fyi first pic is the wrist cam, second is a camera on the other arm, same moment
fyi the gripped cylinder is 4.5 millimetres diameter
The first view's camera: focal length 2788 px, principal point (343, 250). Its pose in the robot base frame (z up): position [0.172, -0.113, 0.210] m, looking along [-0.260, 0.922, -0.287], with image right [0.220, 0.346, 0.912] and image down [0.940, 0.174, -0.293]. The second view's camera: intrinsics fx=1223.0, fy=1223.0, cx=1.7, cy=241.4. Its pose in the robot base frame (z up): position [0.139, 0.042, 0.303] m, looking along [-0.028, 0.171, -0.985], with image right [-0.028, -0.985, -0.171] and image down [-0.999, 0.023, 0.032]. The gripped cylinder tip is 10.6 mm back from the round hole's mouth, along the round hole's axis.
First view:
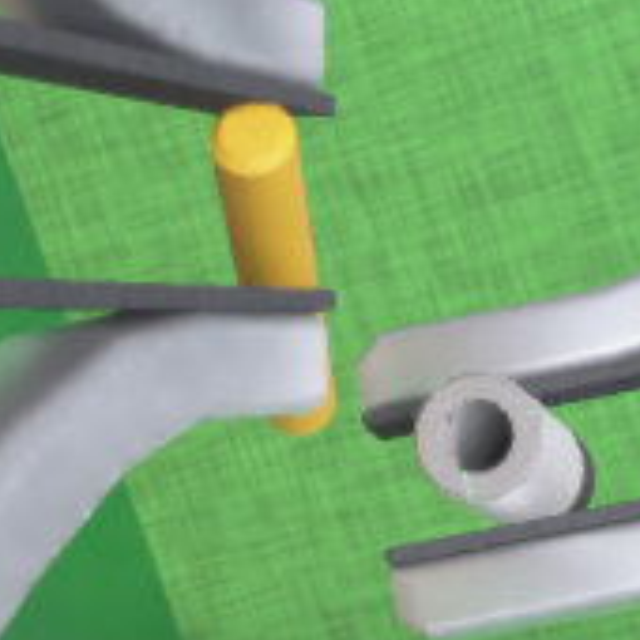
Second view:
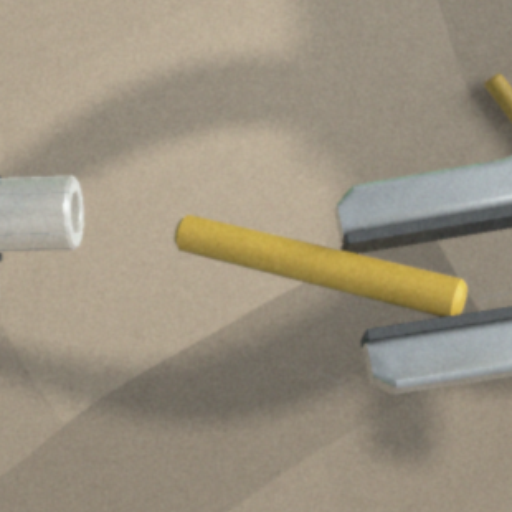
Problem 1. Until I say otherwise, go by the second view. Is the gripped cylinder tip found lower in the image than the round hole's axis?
Yes

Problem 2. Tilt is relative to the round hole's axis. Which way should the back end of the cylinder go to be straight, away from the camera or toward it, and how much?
Away from the camera, 13 degrees.

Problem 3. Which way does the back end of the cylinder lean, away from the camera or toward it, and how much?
Toward the camera, 13 degrees.

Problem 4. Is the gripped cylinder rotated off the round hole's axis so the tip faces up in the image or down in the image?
Up

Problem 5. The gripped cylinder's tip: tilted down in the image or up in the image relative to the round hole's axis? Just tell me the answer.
Up

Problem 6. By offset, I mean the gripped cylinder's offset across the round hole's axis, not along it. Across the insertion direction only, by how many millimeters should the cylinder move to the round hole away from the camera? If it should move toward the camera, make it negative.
-8.7 mm

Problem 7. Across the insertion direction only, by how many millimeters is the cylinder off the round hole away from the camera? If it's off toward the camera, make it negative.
+8.7 mm
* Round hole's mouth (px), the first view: (476, 435)
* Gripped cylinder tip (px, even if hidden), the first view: (299, 406)
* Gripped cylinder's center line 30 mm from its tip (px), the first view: (255, 158)
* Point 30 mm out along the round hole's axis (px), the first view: (369, 356)
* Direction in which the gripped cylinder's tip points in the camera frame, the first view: [0.06, 0.48, 0.87]
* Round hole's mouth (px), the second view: (76, 212)
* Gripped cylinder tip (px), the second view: (180, 231)
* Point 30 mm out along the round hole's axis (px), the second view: (347, 205)
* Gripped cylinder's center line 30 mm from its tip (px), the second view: (436, 294)
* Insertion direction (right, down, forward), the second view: [-0.96, 0.02, 0.28]
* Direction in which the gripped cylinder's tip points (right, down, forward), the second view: [-0.85, -0.23, 0.48]
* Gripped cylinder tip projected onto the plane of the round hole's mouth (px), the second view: (92, 233)
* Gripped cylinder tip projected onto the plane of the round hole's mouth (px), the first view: (341, 431)

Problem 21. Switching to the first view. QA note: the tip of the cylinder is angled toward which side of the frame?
Left

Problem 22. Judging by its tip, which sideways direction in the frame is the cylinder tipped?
Left

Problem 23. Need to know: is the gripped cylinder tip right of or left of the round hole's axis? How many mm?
Left, 9.0 mm
